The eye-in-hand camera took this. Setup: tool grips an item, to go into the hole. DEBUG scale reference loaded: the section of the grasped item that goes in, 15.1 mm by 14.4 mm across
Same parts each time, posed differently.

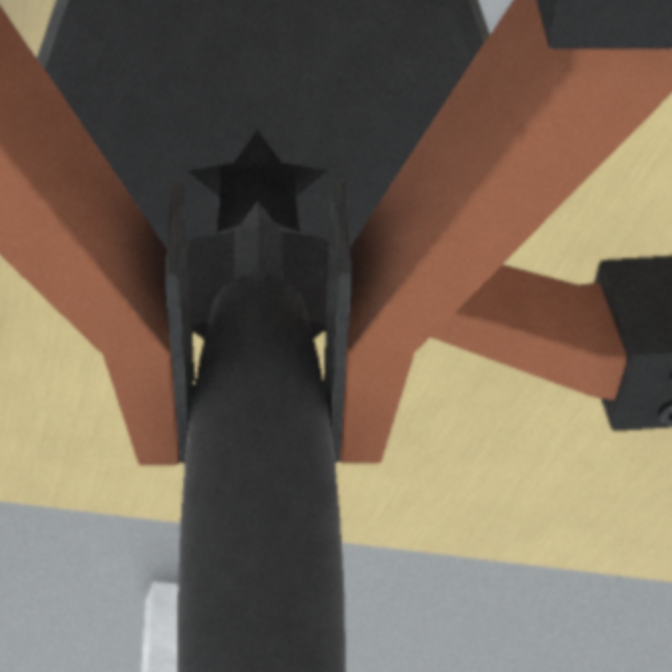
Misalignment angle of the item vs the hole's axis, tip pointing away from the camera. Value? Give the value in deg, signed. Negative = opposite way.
0
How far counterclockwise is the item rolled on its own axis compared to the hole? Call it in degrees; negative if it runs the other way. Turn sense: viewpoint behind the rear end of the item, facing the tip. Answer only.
0
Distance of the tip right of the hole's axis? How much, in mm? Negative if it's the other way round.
0
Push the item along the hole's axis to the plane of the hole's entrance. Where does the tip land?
(257, 188)
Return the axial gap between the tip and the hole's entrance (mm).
11 mm

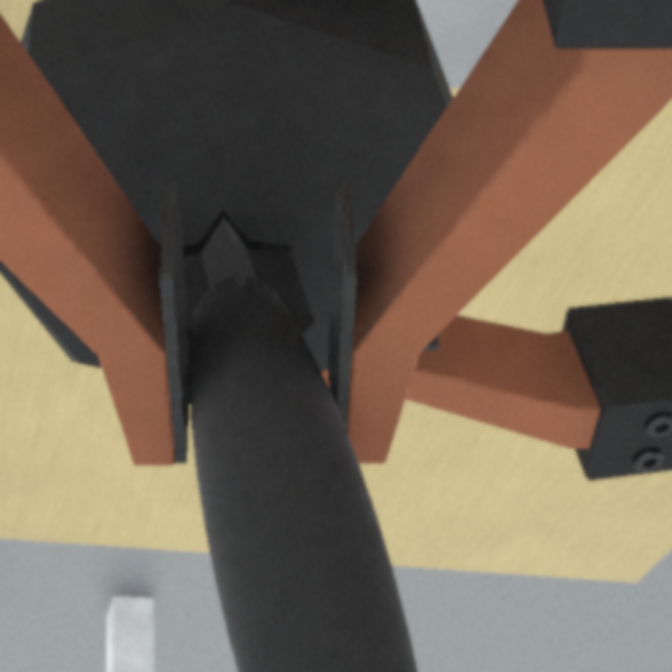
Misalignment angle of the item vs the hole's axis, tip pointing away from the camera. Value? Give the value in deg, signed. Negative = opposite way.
+9
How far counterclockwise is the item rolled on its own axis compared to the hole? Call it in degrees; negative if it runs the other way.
-3
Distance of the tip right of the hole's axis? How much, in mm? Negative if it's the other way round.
0
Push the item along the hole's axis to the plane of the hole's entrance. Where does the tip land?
(222, 266)
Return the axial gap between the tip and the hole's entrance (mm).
2 mm

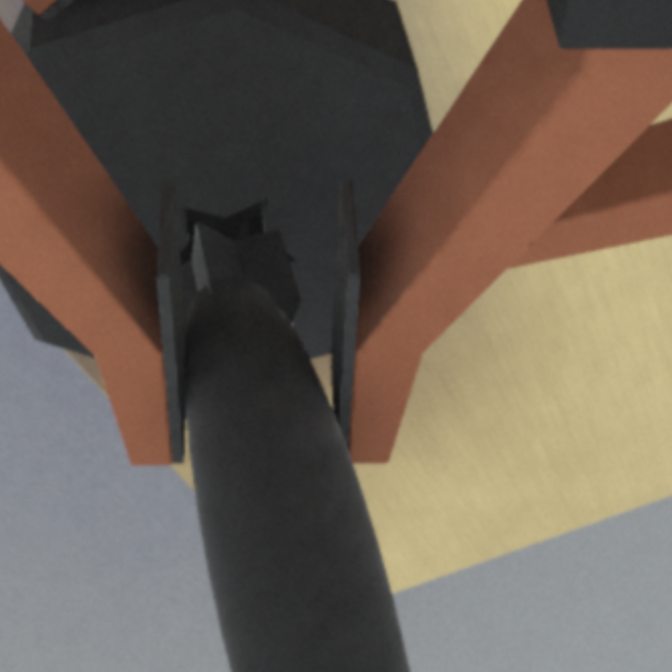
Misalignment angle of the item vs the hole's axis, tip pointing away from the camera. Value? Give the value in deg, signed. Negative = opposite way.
+4
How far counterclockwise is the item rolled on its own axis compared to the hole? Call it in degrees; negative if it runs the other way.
-16
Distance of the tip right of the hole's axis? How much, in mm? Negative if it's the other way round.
-1
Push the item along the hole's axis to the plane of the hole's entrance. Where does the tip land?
(221, 233)
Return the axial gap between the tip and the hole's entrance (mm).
7 mm

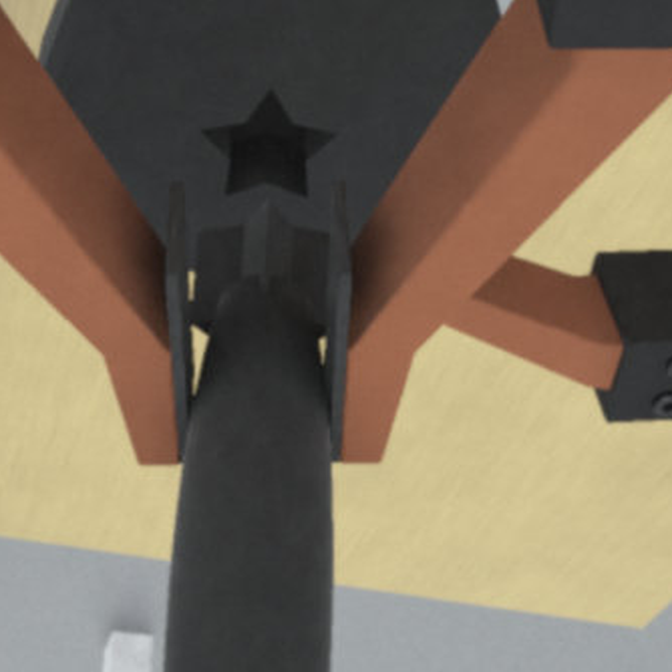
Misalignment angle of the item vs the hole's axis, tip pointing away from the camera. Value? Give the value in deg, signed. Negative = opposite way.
-6
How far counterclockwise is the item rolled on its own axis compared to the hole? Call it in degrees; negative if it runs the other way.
+2
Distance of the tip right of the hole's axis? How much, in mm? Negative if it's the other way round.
0
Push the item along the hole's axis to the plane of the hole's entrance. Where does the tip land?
(267, 163)
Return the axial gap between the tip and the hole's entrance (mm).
15 mm

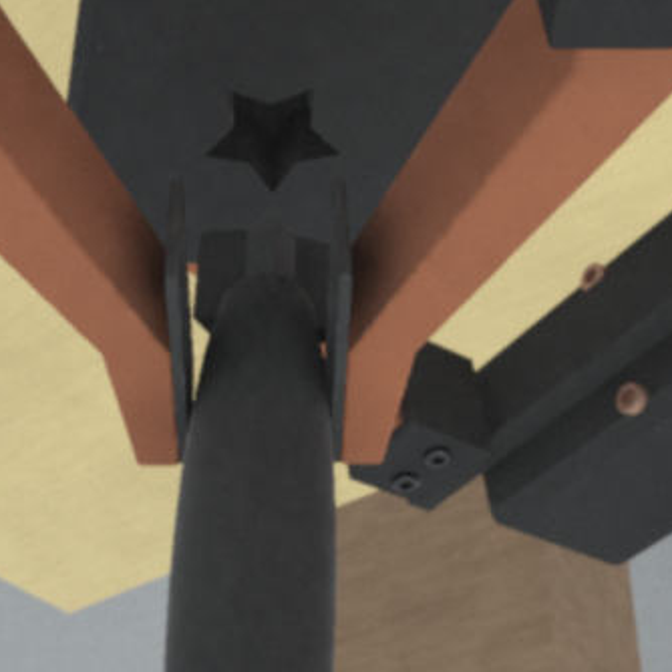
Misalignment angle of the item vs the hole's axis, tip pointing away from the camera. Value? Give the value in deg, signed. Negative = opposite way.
0
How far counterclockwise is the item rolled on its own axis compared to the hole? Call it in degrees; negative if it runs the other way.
+28
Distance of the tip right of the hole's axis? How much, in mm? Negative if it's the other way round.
-1
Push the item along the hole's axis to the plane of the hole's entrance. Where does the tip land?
(267, 161)
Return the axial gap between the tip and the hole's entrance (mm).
16 mm

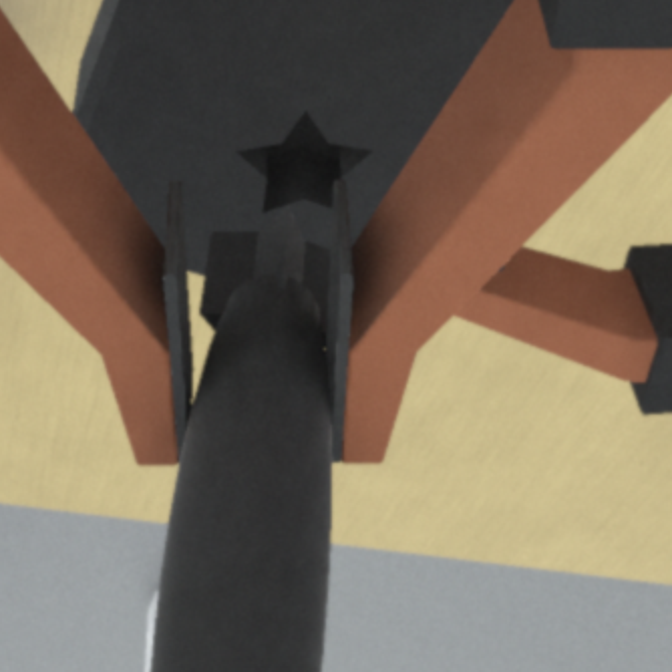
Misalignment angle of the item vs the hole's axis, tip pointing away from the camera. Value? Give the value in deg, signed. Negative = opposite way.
+2
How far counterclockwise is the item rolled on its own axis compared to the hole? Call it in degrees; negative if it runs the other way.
-10
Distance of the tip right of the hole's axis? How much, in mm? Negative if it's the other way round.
-4
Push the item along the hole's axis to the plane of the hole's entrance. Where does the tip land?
(274, 169)
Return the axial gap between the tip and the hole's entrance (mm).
15 mm

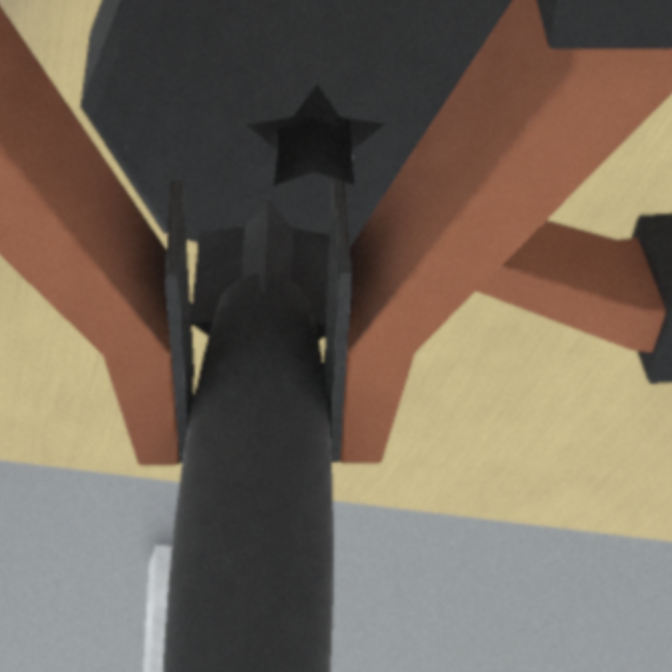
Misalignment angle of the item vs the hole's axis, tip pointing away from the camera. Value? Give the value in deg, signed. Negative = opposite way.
-1
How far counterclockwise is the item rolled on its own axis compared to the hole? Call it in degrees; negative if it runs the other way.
0
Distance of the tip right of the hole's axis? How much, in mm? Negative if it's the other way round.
-6
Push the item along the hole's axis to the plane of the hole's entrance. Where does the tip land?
(267, 142)
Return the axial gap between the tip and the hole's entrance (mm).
18 mm

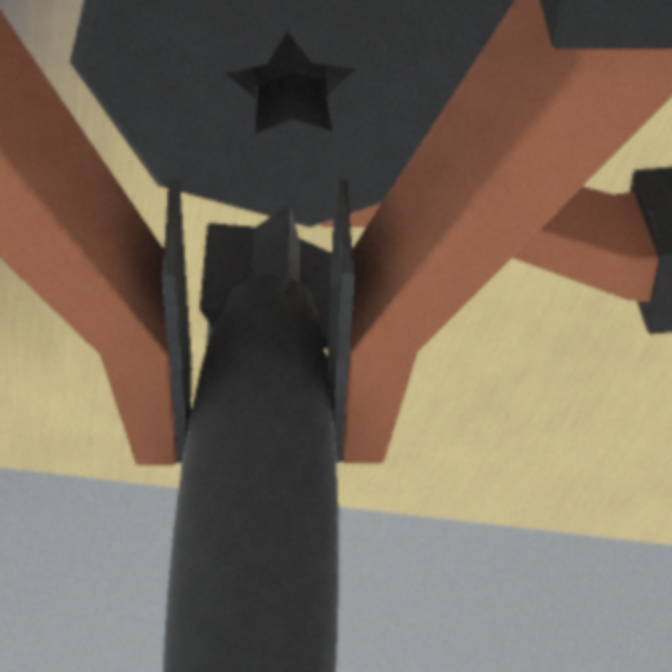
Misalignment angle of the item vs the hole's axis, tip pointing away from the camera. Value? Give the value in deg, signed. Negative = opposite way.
0
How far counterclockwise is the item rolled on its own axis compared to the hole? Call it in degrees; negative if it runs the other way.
-21
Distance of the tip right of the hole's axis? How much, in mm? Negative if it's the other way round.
-2
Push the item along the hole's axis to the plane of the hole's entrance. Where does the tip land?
(274, 90)
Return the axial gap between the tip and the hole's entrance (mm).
30 mm
